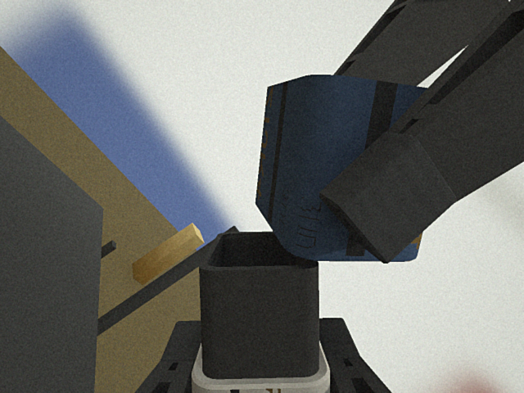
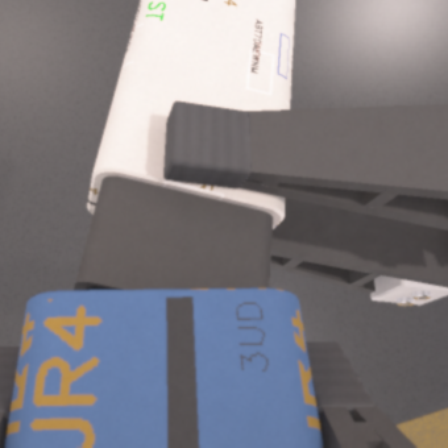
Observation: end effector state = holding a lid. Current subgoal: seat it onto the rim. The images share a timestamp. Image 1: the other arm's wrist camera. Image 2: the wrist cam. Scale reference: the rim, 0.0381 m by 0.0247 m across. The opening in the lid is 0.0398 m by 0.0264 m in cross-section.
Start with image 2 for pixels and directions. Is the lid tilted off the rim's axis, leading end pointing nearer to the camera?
No

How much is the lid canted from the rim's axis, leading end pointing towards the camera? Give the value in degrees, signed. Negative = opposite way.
-5

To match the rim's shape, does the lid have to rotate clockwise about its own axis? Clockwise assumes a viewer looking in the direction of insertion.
Yes

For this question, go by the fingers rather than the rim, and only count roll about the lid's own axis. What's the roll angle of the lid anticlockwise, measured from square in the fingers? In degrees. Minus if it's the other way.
0

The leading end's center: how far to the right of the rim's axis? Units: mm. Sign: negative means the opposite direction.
0

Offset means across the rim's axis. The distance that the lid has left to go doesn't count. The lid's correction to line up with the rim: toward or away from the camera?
Away

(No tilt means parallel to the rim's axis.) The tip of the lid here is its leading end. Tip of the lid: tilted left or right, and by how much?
Left by 10°

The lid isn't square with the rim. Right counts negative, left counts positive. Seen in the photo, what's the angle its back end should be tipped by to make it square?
10°
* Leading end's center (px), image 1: (322, 224)
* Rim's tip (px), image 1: (258, 246)
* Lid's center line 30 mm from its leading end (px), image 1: (341, 105)
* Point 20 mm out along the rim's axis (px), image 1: (257, 167)
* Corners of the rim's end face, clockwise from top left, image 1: (218, 232), (298, 230), (322, 268), (195, 270)
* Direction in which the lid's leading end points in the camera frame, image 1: [-0.11, 0.96, 0.24]
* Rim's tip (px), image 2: (163, 314)
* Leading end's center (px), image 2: (163, 320)
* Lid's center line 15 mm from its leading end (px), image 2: (164, 417)
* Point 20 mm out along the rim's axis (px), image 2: (145, 423)
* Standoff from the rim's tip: 5 mm
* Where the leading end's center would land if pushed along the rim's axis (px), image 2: (168, 292)
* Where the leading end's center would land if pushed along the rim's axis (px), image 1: (322, 242)

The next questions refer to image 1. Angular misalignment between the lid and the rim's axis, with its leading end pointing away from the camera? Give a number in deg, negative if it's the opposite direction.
+8

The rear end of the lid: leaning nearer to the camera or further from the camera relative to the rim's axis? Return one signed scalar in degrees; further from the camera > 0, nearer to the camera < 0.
-8
